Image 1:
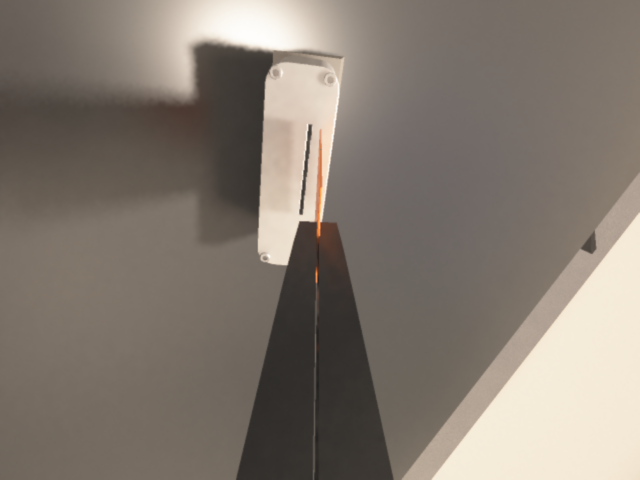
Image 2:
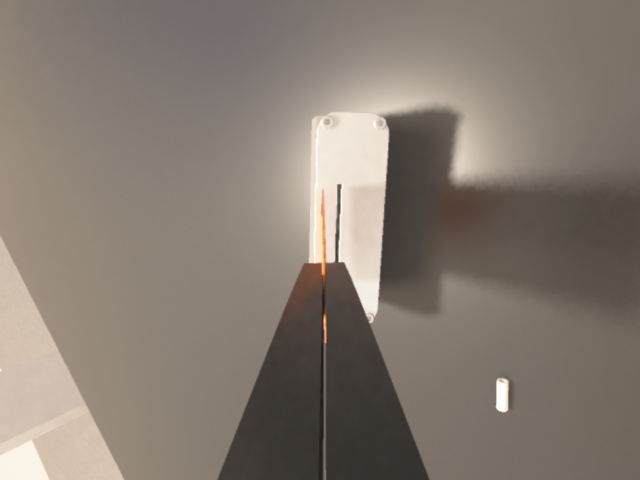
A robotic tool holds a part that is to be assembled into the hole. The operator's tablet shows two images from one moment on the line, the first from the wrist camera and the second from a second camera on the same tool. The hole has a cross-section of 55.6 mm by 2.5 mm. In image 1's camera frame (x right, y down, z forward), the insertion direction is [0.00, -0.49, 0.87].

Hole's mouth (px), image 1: (305, 172)
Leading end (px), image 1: (317, 176)
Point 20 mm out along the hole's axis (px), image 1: (303, 184)
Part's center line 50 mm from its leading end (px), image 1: (317, 214)
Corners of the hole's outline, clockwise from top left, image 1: (307, 124), (312, 124), (302, 215), (298, 214)
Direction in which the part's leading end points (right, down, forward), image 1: [0.00, -0.49, 0.87]
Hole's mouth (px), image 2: (337, 232)
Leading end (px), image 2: (324, 237)
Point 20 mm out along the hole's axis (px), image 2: (339, 240)
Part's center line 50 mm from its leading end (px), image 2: (324, 263)
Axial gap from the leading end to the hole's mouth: 7.8 mm
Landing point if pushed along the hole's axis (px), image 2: (324, 234)
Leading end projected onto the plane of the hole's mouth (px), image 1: (317, 172)
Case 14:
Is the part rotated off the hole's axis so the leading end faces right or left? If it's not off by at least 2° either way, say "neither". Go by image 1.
neither
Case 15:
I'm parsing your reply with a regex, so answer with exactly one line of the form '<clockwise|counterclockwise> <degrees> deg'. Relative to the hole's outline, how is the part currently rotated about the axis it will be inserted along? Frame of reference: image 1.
counterclockwise 4 deg
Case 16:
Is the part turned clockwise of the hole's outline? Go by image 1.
No.
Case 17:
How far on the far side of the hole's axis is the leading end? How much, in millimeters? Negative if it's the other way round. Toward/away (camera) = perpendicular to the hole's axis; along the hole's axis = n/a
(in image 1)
-0.6
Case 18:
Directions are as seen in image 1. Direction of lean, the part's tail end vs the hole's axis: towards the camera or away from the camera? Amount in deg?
0°
